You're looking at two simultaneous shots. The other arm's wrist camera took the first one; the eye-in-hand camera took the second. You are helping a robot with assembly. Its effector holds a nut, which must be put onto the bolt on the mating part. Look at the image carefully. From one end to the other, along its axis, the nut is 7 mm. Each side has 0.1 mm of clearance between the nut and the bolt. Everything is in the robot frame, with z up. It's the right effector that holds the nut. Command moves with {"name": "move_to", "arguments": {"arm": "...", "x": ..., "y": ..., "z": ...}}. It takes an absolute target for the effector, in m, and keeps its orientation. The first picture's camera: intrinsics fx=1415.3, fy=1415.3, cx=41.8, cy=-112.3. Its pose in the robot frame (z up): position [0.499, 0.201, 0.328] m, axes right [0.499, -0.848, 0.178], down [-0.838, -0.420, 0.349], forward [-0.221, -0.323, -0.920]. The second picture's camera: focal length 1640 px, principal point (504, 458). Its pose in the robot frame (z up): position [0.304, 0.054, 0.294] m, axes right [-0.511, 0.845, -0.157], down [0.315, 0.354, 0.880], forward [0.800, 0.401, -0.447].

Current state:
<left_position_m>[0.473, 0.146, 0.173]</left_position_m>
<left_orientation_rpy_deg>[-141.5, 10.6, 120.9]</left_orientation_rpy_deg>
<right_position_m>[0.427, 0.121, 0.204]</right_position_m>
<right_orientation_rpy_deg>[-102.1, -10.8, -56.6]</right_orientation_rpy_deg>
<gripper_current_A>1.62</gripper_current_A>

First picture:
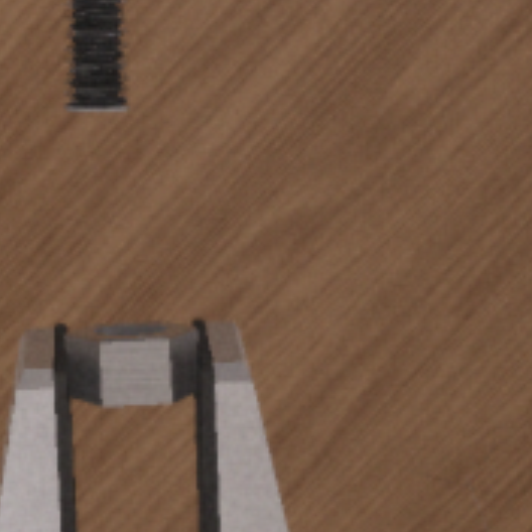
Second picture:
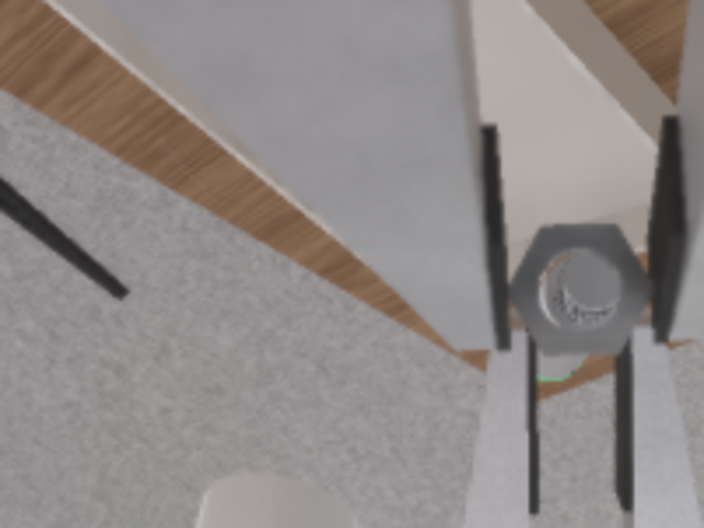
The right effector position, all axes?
[0.427, 0.121, 0.204]

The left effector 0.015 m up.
{"name": "move_to", "arguments": {"arm": "left", "x": 0.473, "y": 0.146, "z": 0.188}}
